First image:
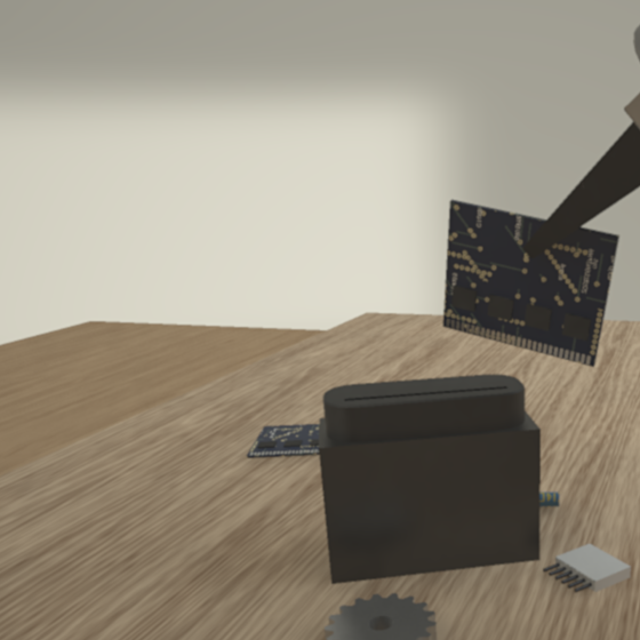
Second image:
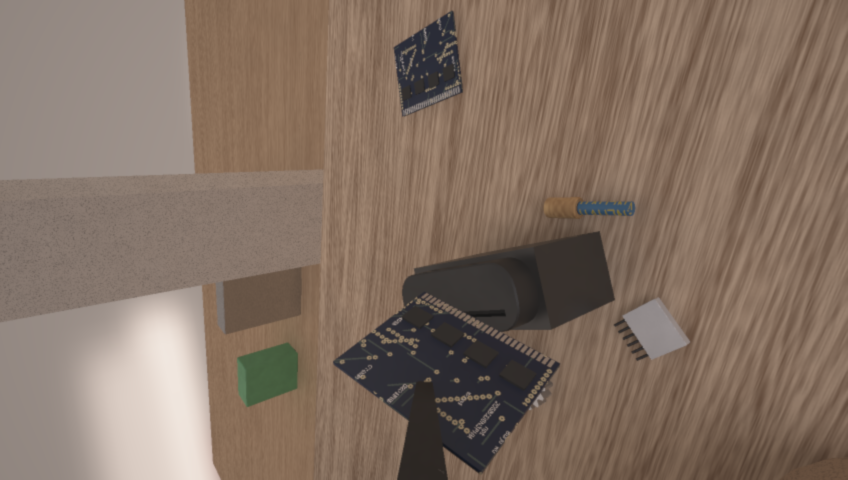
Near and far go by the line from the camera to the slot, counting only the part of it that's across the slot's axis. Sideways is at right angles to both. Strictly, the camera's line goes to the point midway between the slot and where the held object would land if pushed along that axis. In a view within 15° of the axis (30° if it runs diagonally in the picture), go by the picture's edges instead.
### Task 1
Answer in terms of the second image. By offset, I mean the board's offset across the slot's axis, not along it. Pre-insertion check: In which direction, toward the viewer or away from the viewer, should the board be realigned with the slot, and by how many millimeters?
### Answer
Away from the viewer, 32.2 mm
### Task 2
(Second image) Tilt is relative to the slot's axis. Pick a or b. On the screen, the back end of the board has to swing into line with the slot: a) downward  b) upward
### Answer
b
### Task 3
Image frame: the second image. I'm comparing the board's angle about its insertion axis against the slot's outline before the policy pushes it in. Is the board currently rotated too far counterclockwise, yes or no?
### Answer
No.
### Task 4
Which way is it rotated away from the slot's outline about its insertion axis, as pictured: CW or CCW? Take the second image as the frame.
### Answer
CW
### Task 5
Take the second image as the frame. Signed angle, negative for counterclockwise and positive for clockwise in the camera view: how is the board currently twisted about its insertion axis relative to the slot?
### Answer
33°
